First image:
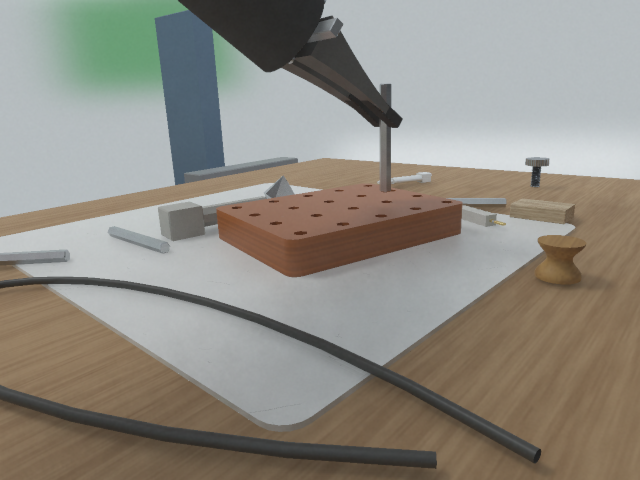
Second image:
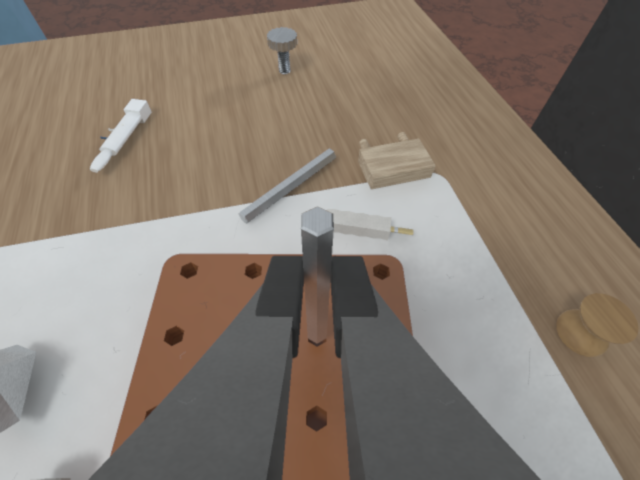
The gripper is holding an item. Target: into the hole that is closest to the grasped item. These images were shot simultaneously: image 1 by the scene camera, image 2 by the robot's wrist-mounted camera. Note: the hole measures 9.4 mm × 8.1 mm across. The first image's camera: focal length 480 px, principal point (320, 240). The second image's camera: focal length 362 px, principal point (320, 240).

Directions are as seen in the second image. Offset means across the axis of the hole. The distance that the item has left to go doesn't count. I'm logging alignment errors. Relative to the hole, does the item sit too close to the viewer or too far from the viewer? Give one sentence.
It sits too close to the viewer.
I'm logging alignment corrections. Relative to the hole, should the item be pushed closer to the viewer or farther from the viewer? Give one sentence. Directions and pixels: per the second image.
It should be pushed farther from the viewer.
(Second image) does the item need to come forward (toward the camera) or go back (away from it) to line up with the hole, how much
back, 1.5 mm
